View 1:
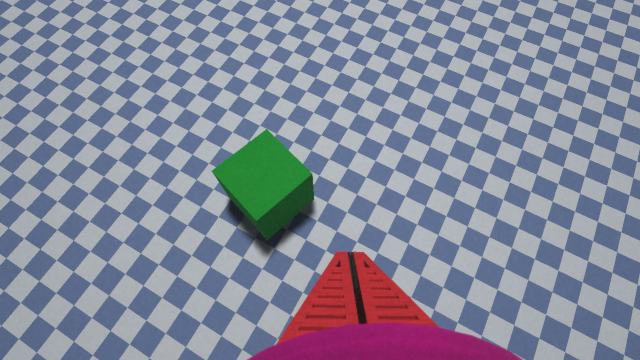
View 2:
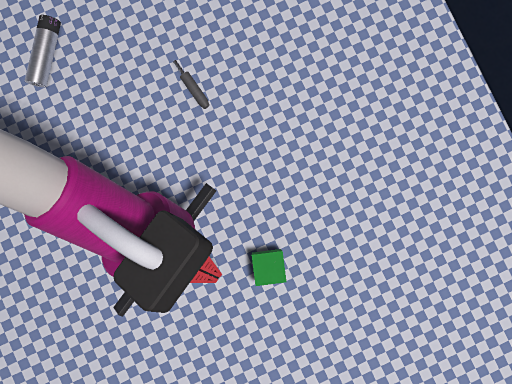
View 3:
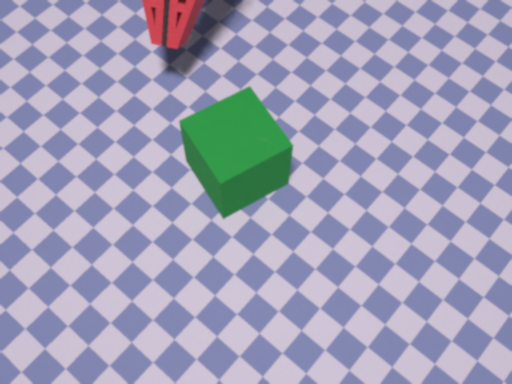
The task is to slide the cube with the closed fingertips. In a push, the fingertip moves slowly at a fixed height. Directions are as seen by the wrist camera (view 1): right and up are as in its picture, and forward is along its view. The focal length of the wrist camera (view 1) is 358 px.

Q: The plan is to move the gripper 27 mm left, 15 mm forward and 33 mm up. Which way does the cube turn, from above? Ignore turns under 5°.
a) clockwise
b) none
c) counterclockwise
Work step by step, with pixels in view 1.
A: The push goes from [349, 268] to [284, 182].
In view 1, it goes mostly up.
The center of mass is at [267, 186]. Projected to the push's height, it's at [264, 178].
The push's line passes right of the center of mass.
Pushing up, right of the center of mass, turns it counterclockwise.
Answer: c

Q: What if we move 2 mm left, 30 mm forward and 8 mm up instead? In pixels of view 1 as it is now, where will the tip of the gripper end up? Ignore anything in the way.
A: [339, 235]

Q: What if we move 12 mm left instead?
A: [319, 268]
